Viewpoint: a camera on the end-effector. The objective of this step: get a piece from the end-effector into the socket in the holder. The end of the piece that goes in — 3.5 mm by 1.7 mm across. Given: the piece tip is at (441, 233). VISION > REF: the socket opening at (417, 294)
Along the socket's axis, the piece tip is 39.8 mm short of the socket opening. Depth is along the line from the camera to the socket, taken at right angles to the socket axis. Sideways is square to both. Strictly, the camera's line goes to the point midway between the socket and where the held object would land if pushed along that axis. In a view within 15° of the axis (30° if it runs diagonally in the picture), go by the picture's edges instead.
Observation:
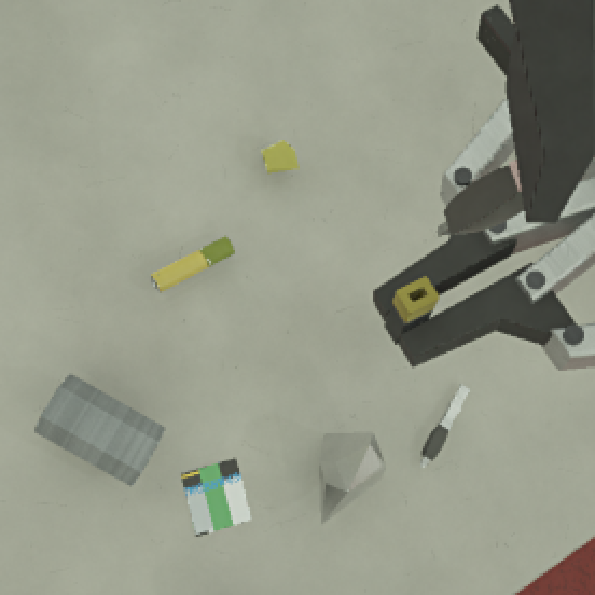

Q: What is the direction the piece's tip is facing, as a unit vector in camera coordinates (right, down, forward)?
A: [-0.41, 0.34, 0.85]
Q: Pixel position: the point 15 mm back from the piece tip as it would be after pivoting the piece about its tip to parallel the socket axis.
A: (459, 192)
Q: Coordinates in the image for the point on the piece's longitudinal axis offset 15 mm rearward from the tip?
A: (493, 199)
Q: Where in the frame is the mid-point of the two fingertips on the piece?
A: (579, 150)
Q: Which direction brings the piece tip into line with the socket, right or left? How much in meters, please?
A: 0.0006 m right
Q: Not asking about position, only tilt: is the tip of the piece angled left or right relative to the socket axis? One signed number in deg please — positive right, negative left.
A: -22
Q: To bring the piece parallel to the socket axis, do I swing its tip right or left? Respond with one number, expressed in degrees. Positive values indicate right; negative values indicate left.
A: 22
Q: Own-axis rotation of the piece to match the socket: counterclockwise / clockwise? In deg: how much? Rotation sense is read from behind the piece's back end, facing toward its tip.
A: Hard to tell from this view: somewhere between 5 degrees clockwise and 29 degrees counterclockwise. I'd look again from closer, or from another side.
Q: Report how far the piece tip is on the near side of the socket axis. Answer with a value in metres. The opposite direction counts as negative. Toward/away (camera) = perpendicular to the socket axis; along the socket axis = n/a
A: 0.0051
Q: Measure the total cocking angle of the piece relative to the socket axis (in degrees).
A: 23
